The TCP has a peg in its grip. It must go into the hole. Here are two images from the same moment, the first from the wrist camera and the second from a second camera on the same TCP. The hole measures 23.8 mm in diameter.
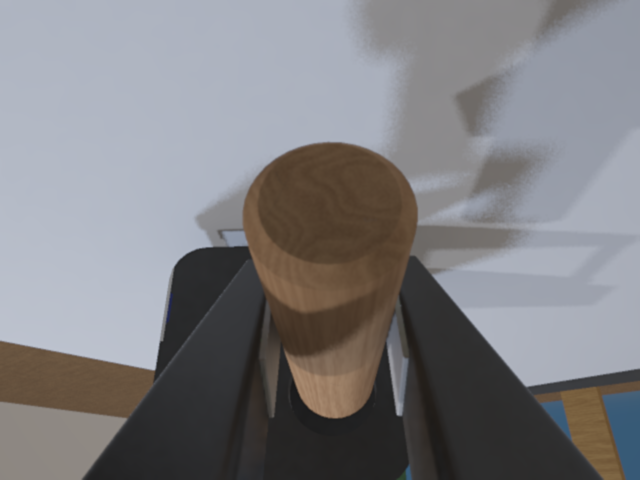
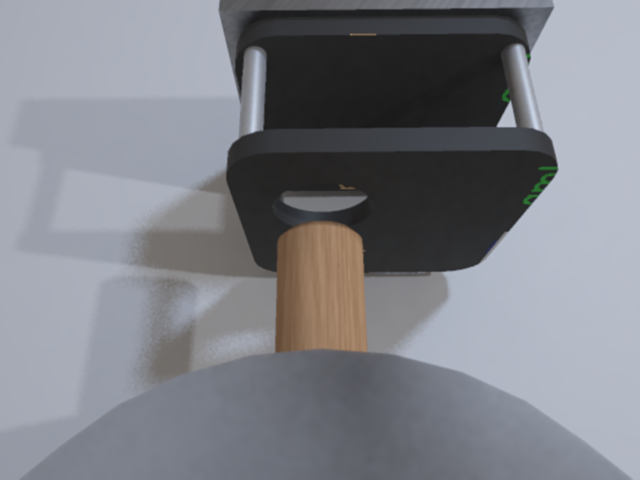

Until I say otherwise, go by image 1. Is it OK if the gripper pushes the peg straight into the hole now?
Yes. It's lined up and straight, so guide it straight in.
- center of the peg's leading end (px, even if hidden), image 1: (334, 379)
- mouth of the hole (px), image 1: (332, 388)
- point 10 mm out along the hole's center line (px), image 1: (331, 380)
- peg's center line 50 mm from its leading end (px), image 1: (332, 310)
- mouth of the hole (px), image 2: (322, 209)
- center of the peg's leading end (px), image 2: (319, 235)
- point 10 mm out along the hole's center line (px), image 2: (323, 247)
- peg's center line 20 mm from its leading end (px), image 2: (320, 319)
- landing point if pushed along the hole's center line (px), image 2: (319, 211)
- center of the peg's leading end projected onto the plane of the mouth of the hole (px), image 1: (334, 384)
